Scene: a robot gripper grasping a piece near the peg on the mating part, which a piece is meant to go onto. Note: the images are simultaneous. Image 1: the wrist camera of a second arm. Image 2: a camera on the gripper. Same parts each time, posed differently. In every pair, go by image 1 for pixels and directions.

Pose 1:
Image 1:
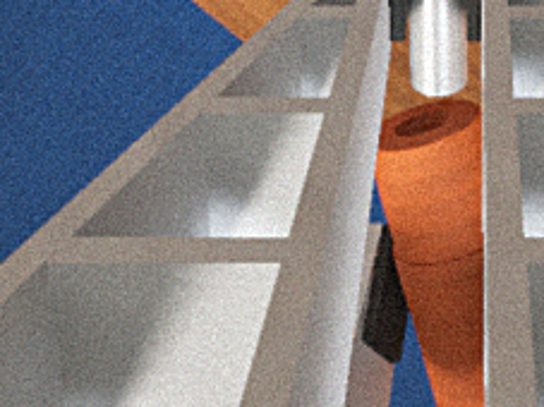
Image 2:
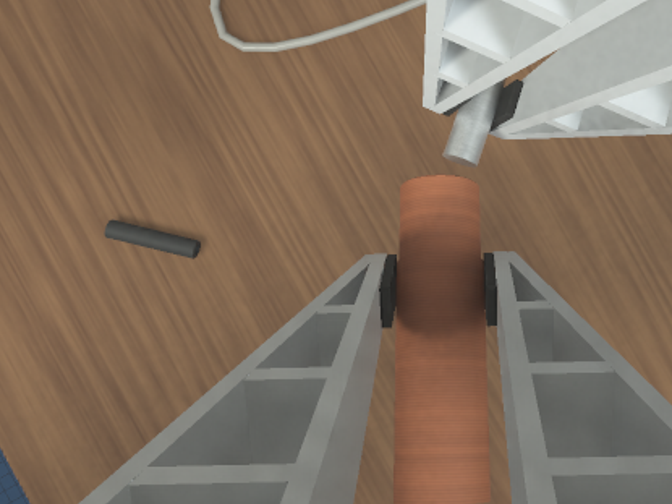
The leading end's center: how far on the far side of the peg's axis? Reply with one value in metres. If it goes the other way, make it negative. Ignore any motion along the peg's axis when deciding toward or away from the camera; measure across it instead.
-0.0002
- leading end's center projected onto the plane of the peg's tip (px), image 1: (421, 80)

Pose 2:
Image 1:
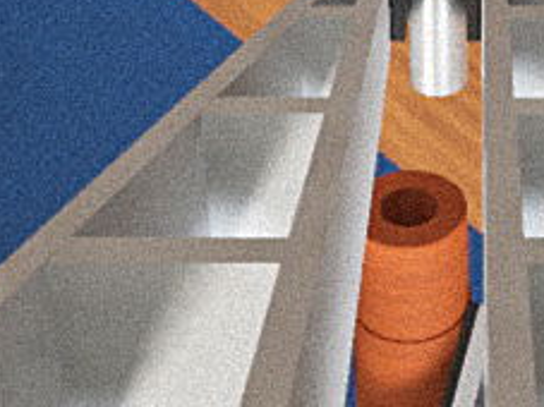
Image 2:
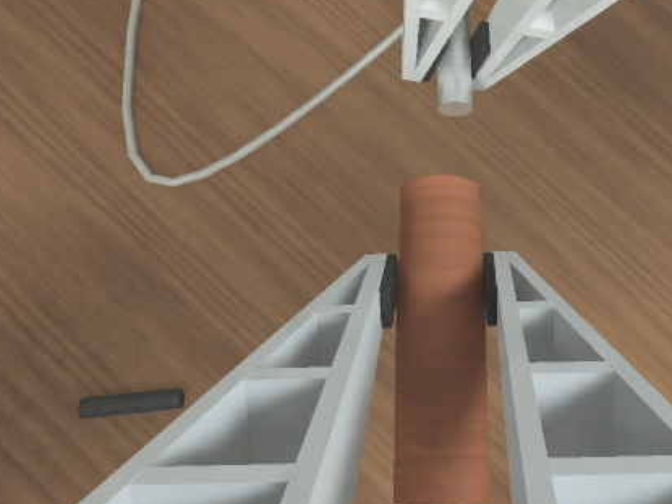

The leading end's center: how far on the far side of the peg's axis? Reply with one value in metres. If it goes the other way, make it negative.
-0.0019
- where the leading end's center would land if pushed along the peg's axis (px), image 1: (405, 88)

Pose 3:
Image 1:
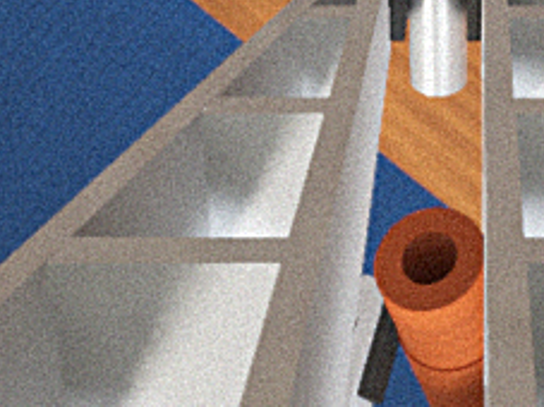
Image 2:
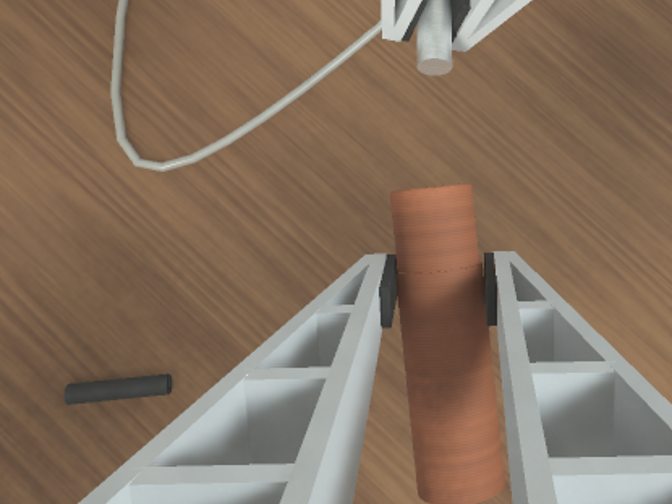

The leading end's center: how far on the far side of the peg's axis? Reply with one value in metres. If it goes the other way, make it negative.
-0.0022
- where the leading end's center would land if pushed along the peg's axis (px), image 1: (425, 88)
